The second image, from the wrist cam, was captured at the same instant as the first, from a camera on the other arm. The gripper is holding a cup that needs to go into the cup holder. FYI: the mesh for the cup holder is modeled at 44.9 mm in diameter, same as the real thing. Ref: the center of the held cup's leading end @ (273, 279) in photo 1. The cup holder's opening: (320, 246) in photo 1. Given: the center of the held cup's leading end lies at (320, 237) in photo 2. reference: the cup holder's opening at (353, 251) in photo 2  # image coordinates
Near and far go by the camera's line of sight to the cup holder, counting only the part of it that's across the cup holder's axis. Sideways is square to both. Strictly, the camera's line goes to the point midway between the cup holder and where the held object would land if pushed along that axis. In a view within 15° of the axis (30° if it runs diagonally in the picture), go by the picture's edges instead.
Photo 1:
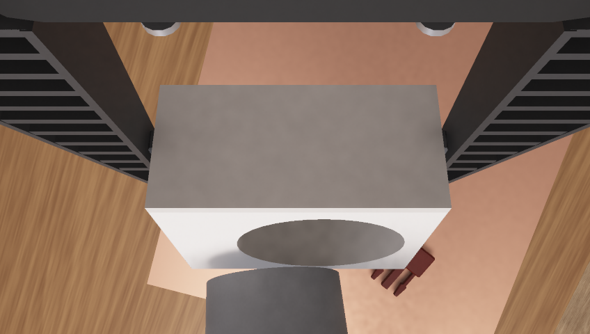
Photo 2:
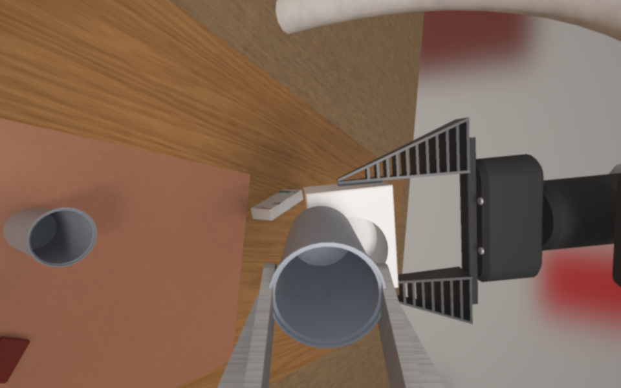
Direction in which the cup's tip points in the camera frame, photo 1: [-0.08, -0.94, 0.34]

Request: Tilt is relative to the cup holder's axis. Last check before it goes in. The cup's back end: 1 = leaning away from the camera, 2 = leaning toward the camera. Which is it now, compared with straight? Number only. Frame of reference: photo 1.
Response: 1
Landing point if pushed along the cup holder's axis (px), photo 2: (320, 234)
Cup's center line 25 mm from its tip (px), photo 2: (322, 253)
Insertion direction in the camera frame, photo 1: [0.00, -0.91, 0.41]
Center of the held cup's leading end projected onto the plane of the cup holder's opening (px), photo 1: (273, 264)

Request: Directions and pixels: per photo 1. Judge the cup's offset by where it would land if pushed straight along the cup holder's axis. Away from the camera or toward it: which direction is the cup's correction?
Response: Toward the camera.
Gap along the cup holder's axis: 0.45 cm
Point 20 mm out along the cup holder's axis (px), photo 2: (360, 263)

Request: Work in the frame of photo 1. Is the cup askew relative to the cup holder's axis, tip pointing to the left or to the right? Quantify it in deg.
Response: 5° left

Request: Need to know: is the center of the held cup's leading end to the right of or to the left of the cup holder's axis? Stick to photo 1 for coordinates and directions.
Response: Left

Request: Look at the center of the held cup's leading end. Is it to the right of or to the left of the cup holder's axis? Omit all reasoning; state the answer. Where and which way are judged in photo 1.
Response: Left
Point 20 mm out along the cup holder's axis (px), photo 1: (321, 322)
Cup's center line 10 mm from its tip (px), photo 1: (275, 313)

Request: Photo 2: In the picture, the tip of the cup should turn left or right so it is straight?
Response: left
